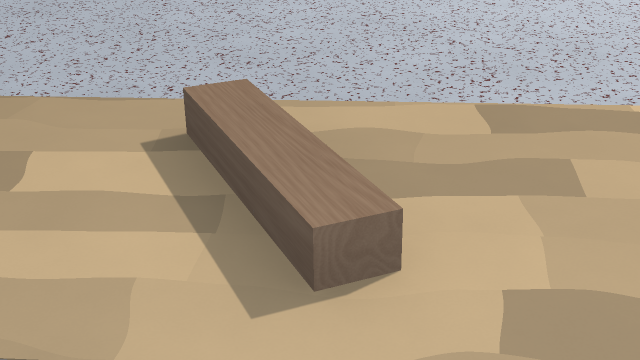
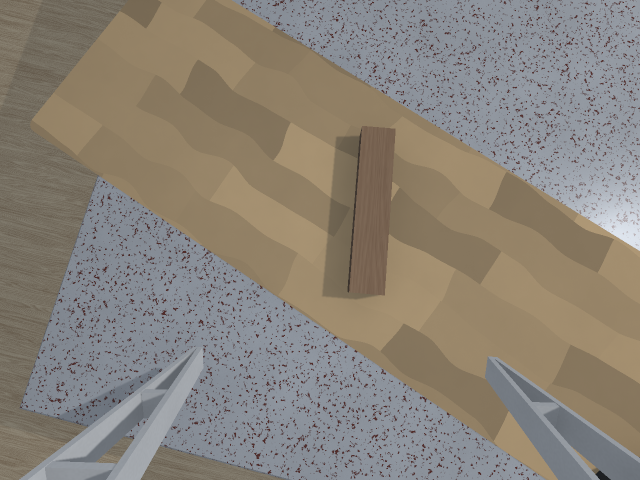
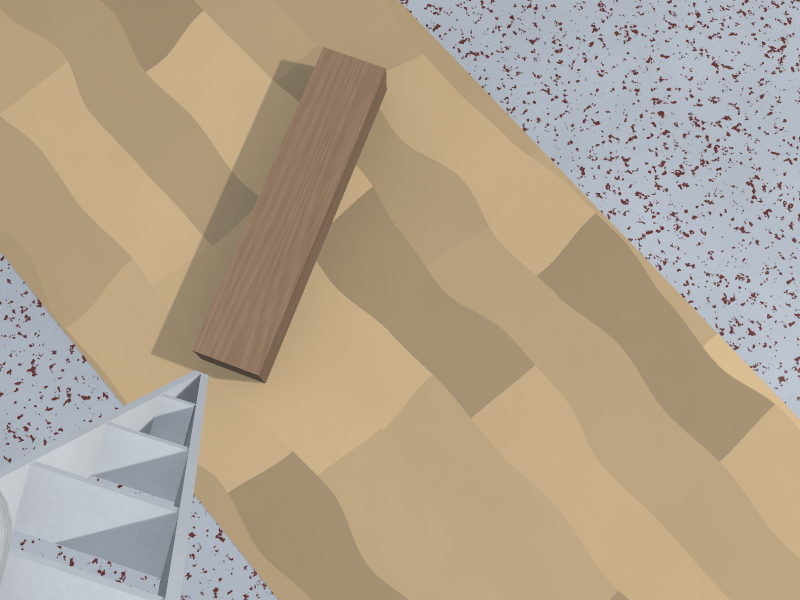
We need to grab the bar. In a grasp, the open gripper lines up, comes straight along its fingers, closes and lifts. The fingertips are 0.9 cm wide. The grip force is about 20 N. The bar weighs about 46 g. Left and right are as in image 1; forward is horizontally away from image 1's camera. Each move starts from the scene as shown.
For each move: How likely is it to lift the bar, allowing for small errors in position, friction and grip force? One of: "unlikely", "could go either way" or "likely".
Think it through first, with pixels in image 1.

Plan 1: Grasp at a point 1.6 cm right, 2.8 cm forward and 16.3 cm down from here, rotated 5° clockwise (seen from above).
Open fingertips: (182, 324) and (533, 243)
Their height above the table: 0.4 cm
Way in: clear.
Between the pads: nothing. They close 0.3 cm to the side of it.
Answer: unlikely

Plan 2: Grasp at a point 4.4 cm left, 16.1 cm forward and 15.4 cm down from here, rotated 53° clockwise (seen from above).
Open fingertips: (112, 82) and (325, 115)
Their height above the table: 1.3 cm
Way in: clear.
The fingers overlap it by 0.9 cm from their tips.
They meet a corner or a slope.
That's too steep for friction to hold.
Answer: unlikely

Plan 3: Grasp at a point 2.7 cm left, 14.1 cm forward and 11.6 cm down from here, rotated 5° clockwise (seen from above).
Open fingertips: (102, 34) and (371, 6)
Their height above the table: 5.1 cm
Way in: clear.
Between the pads: nothing. They close 3.1 cm short of it.
Answer: unlikely

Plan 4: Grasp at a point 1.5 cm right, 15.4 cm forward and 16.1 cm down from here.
Open fingertips: (233, 139) and (457, 97)
Their height above the table: 0.6 cm
Way in: a finger hits the bar at (241, 113).
Answer: unlikely
